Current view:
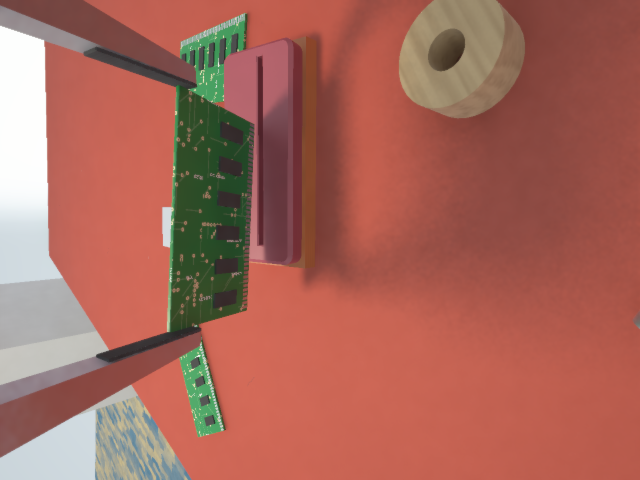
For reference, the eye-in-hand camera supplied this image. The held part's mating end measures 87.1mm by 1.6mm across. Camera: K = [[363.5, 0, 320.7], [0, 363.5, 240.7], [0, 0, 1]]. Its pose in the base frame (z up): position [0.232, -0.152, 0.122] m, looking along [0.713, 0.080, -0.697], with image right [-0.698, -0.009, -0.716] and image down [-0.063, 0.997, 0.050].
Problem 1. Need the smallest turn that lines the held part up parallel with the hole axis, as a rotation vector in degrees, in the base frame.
[-4, 8, -1]

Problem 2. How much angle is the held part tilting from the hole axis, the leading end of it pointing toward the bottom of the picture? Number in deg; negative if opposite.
5

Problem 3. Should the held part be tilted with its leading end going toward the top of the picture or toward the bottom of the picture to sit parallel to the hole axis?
Up

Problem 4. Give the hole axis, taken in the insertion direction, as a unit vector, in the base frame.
[0.25, 0.00, -0.97]

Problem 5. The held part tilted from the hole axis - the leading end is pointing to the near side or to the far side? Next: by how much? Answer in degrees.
7° to the far side

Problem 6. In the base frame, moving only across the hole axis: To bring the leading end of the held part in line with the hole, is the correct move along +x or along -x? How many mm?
1.3 mm -x

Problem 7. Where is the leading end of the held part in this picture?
(249, 217)

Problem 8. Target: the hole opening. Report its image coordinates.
(259, 152)

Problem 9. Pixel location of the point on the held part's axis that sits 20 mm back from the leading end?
(221, 214)

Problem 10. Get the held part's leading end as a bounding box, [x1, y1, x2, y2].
[244, 129, 254, 305]

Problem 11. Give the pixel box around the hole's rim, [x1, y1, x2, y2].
[257, 56, 262, 243]

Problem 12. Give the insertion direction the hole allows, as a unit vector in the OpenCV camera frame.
[0.52, -0.06, 0.85]

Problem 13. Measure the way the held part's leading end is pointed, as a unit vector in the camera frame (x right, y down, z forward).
[0.40, 0.01, 0.92]

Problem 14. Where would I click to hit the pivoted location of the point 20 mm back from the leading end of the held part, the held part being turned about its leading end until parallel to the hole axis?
(217, 218)

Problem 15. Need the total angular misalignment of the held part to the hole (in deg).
9
